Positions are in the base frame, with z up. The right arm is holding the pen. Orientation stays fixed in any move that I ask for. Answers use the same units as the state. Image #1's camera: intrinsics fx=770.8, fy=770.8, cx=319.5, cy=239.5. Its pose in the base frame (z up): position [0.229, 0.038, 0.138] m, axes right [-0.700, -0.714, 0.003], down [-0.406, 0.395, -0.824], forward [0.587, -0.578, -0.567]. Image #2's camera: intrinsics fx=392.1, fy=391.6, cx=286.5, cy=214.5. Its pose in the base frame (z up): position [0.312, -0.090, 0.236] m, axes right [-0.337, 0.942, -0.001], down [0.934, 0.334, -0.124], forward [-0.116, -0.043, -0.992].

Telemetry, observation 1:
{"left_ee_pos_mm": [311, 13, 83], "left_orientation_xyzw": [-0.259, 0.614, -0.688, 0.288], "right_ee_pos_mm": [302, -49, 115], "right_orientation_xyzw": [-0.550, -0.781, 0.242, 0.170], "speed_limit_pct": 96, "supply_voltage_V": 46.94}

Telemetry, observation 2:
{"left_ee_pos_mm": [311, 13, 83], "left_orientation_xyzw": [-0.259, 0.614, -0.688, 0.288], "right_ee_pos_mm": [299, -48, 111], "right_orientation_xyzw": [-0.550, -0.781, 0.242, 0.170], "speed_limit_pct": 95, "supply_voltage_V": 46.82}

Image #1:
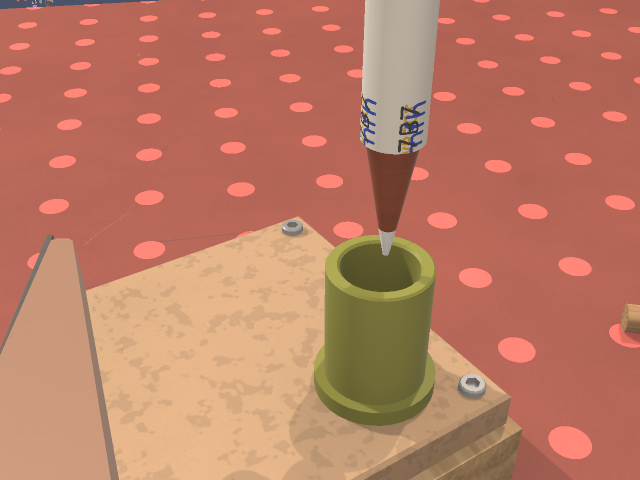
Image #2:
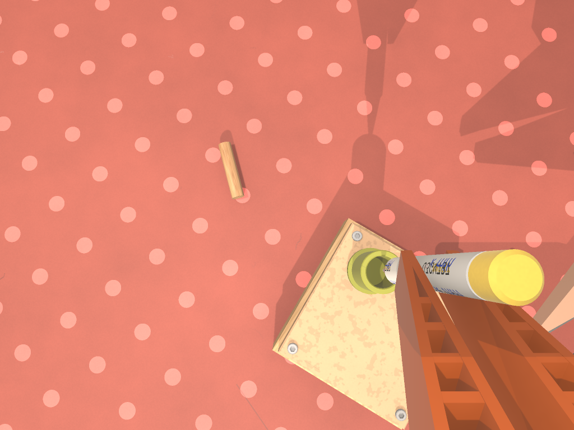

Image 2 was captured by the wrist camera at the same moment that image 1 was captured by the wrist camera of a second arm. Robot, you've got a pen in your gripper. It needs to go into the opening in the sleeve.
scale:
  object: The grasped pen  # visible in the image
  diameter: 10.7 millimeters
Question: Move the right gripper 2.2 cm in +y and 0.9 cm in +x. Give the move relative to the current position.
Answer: [9, 22, 0]
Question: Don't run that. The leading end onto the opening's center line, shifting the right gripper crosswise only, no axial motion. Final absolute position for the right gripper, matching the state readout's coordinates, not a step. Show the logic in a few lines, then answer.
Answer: Now at [299, -48, 111]
Move by [1, 0, 0]
x: 299 + 1 = 300
y: -48 + 0 = -48
z: 111 + 0 = 111
Answer: [300, -48, 111]
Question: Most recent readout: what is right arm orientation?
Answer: [-0.550, -0.781, 0.242, 0.170]
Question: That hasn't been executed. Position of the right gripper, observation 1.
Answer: [302, -49, 115]
